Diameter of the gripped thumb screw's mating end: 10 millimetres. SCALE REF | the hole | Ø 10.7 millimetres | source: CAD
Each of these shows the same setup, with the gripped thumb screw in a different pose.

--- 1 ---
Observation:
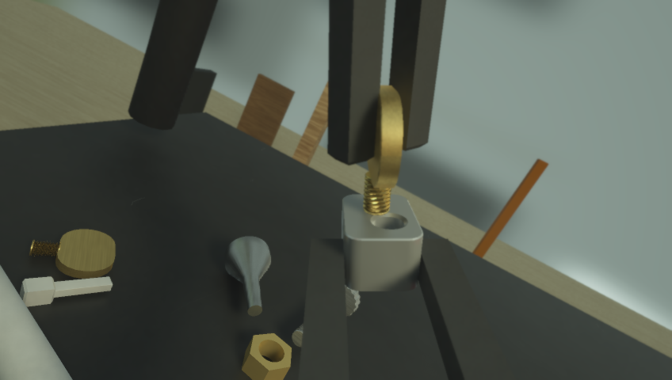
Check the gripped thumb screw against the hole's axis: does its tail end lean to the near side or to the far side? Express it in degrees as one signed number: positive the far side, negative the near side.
-2
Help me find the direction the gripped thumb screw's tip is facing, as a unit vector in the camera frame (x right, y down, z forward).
[-0.02, 0.91, 0.42]
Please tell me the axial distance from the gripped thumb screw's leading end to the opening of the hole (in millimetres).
0 mm

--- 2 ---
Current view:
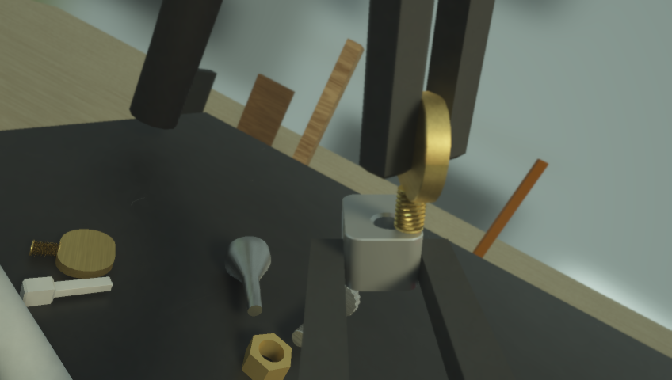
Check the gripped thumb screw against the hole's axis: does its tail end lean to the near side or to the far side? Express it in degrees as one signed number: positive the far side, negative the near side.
2
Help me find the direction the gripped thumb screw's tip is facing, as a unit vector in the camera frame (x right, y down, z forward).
[-0.03, 0.93, 0.36]
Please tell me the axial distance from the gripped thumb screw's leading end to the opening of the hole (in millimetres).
0 mm

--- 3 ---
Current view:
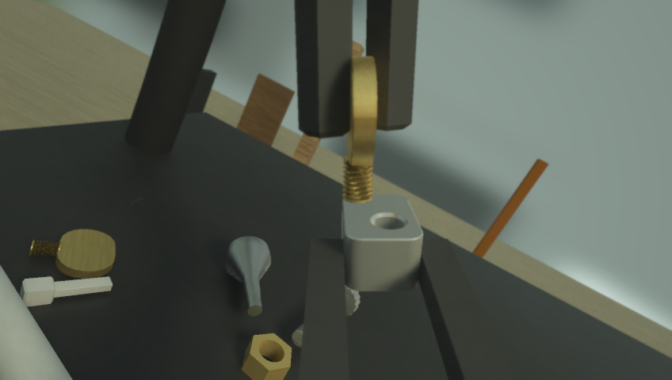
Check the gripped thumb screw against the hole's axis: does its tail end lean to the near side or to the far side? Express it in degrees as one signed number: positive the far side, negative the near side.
6
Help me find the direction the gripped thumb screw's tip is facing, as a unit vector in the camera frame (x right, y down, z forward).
[0.00, 0.96, 0.29]
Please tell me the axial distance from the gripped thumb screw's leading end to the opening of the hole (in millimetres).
10 mm

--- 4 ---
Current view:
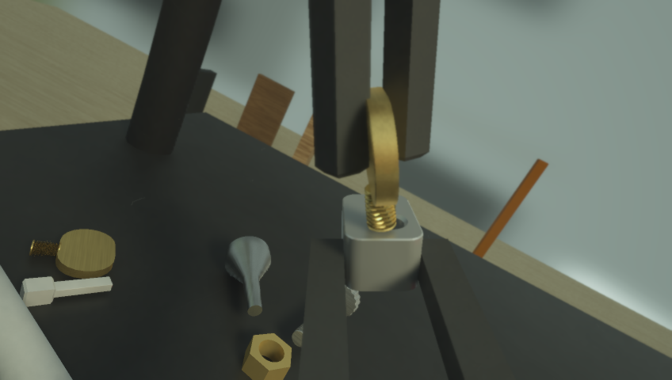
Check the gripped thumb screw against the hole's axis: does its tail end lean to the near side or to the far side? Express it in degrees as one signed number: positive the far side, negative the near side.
-5
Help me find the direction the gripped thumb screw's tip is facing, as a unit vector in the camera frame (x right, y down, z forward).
[0.11, 0.89, 0.45]
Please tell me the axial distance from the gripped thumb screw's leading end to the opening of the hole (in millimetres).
1 mm

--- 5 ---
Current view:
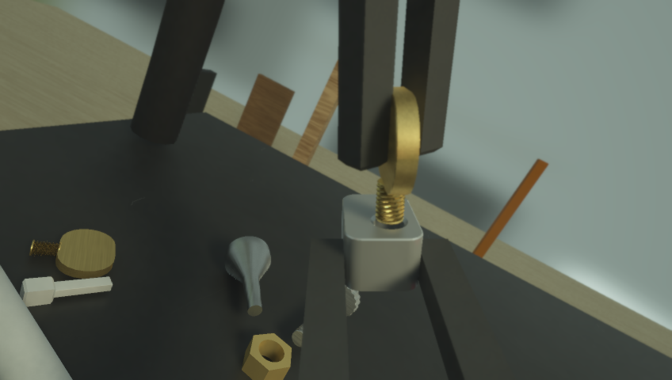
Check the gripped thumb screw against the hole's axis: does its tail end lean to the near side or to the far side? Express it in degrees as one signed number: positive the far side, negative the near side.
0
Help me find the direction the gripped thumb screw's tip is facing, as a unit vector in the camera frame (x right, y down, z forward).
[0.00, 0.92, 0.38]
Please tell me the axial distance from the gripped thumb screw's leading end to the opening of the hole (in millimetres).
1 mm

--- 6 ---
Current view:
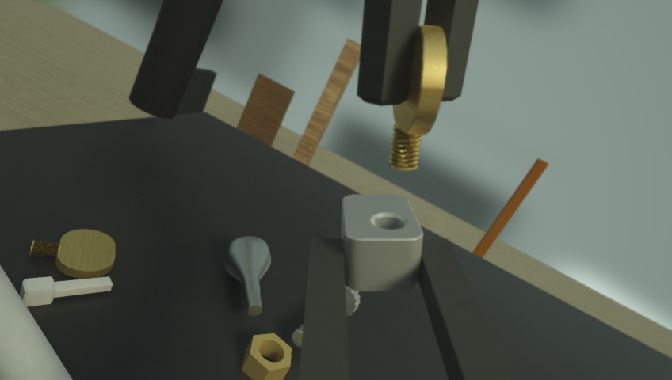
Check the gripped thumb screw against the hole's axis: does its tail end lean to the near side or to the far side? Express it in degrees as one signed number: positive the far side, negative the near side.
1
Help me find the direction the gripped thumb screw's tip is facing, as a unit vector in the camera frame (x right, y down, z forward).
[-0.06, 0.92, 0.38]
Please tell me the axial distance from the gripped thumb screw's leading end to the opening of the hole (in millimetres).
18 mm

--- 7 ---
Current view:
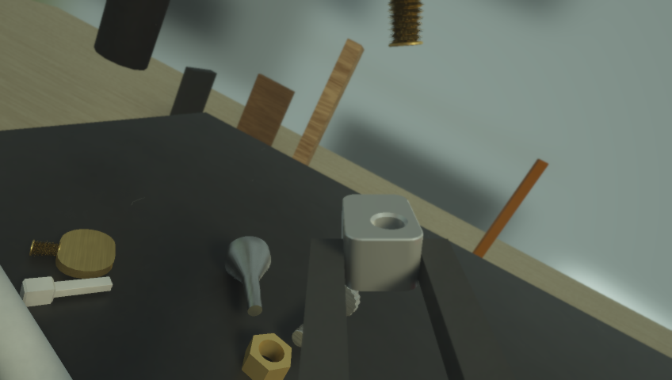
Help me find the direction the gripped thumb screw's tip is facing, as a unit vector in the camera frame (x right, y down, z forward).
[0.08, 0.92, 0.38]
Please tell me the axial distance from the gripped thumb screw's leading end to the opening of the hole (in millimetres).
57 mm

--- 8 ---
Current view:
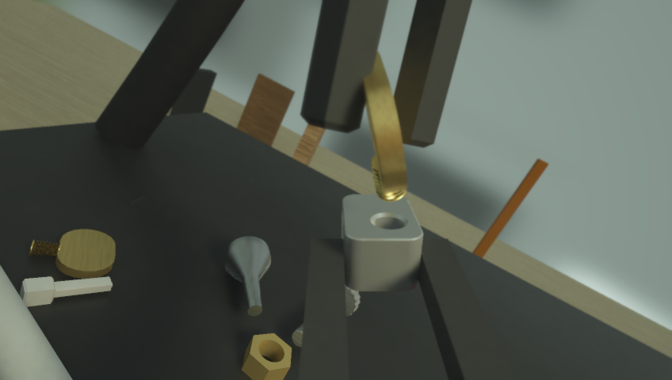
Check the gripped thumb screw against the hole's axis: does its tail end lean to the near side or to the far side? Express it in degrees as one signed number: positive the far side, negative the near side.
-24
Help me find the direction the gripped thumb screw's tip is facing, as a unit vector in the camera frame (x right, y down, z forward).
[0.22, 0.69, 0.69]
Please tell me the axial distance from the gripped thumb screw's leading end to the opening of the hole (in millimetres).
12 mm
